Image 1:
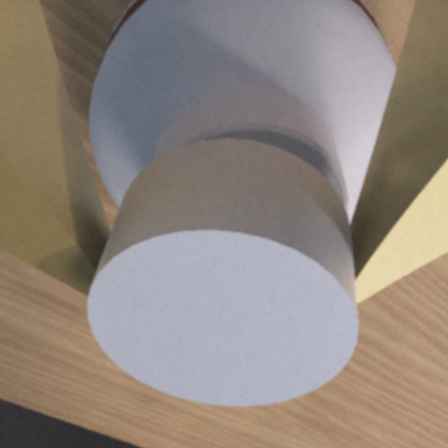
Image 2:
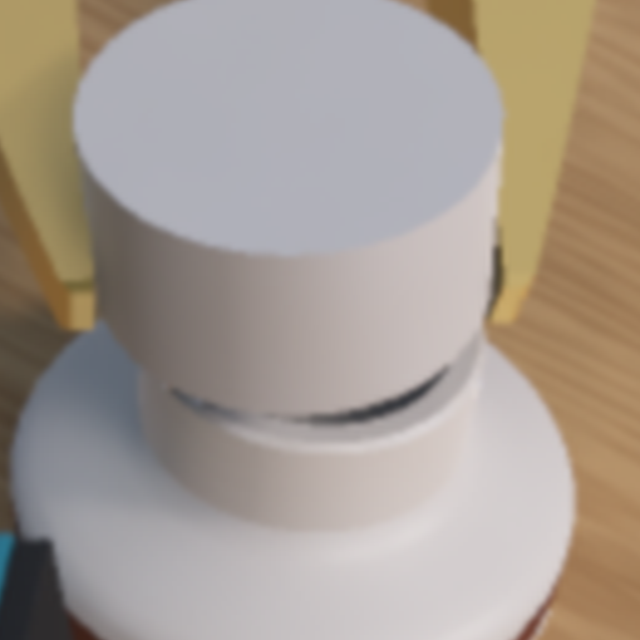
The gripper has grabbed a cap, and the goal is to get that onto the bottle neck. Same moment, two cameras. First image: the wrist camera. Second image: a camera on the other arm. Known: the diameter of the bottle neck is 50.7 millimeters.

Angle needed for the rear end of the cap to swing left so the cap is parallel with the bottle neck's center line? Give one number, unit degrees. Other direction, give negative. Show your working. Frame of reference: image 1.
Leading end at x=232, y=246
20 mm back along its center line: x=224, y=306
If it were straight, that would be at x=233, y=307
The difference has a component of 8.9 px left
At about 4.55 px/mm, that's 8.9 / 4.55 = 2.0 mm
Its rear end leans asin(2.0 / 20) = 6° that way, so its leading end points right
So: -6
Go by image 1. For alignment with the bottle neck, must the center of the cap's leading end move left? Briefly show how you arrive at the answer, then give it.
Leading end at x=232, y=246, bottle neck at x=247, y=220
Gap along the axis ≈ 9.5 mm
Pushed straight on, it lands at x=232, y=221
Its miss has a component of 15.3 px left
Scale that way ≈ 3.93 px/mm
Offset = 15.3 / 3.93 = 3.9 mm
So: no
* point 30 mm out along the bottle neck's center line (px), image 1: x=251, y=308
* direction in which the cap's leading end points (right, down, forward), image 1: [0.10, -0.80, 0.60]
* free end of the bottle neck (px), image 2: x=315, y=322
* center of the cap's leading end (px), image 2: x=294, y=274
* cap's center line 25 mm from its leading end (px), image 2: x=290, y=131
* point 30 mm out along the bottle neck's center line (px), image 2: x=334, y=157
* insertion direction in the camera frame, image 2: [-0.14, 0.61, 0.78]
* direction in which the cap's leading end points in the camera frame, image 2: [-0.04, 0.60, 0.80]
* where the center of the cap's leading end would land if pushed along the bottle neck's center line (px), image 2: x=289, y=323
